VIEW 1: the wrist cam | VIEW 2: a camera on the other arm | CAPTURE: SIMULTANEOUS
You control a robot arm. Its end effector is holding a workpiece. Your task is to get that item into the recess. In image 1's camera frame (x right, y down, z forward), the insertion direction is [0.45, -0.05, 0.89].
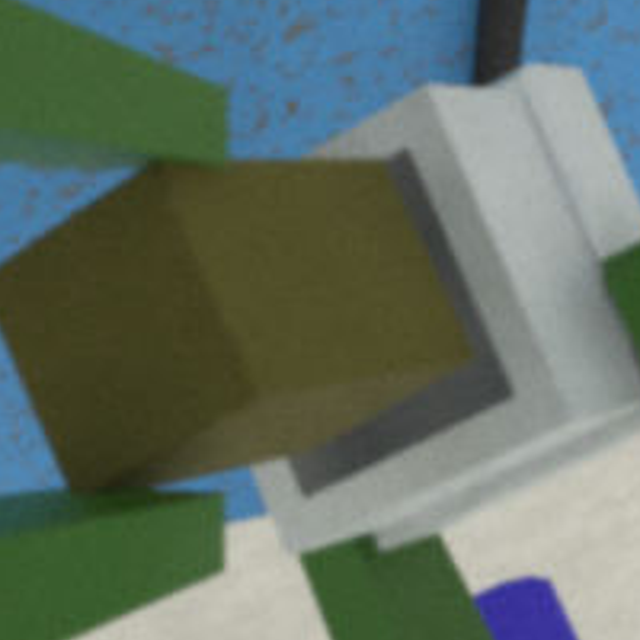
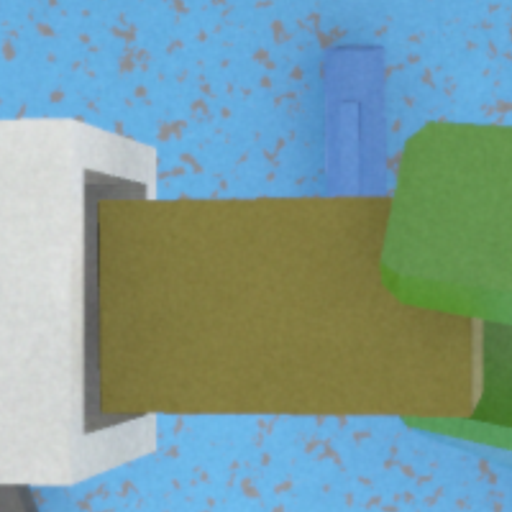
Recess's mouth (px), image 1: (354, 326)
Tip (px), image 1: (347, 307)
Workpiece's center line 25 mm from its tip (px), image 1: (125, 334)
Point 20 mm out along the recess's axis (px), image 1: (185, 348)
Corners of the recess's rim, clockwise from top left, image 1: (205, 261), (408, 145), (515, 396), (303, 500)
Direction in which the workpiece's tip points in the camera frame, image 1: [0.46, -0.06, 0.89]
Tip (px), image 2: (124, 302)
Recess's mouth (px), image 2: (117, 300)
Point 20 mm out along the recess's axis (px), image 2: (385, 301)
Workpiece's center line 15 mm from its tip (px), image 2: (322, 301)
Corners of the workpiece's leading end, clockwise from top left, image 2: (95, 200), (147, 202), (149, 392), (99, 413)
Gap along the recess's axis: 0.2 mm
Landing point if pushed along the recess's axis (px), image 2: (121, 302)
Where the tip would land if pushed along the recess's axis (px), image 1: (348, 307)
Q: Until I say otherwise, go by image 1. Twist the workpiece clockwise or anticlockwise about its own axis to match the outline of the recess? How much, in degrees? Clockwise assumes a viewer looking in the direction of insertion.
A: Clockwise, 2°
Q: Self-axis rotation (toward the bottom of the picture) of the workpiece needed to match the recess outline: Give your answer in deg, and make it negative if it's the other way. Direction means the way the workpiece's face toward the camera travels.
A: 2
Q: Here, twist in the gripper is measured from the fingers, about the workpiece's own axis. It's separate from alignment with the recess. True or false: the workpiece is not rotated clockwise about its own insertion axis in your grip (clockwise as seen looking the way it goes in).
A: True
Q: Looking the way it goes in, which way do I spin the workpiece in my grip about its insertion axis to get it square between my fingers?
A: Clockwise
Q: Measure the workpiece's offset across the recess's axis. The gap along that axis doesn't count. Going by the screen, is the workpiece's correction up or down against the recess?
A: The correction is down on the screen.
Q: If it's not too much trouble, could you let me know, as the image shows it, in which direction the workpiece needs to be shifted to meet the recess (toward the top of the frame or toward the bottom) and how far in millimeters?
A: Toward the bottom of the frame, 1.3 mm
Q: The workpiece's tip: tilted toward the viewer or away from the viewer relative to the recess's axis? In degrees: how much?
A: 0°
